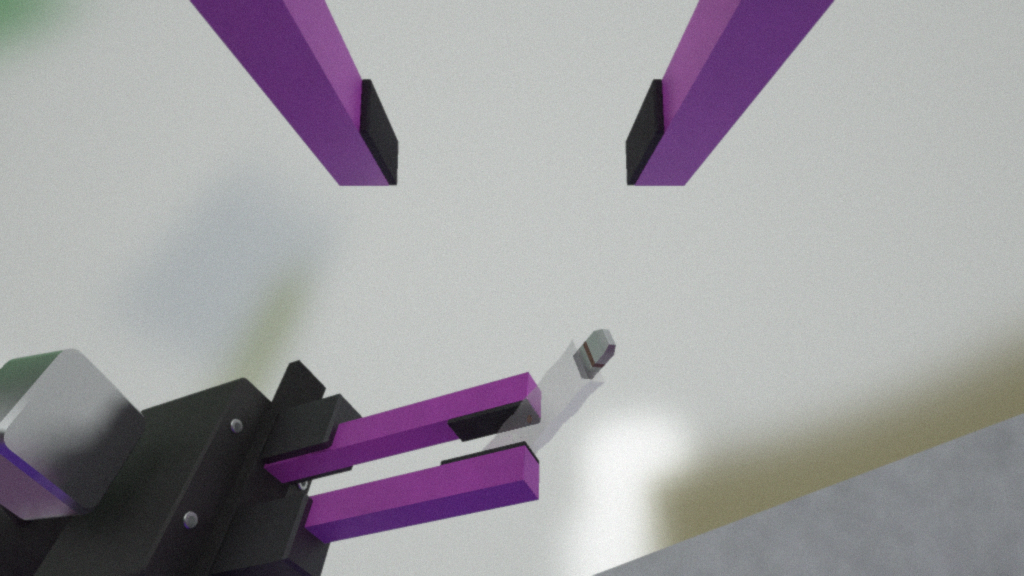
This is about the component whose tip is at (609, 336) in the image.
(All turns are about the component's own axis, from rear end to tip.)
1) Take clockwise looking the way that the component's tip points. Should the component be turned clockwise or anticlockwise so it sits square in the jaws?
Anticlockwise

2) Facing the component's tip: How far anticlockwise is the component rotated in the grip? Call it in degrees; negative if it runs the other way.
20.0
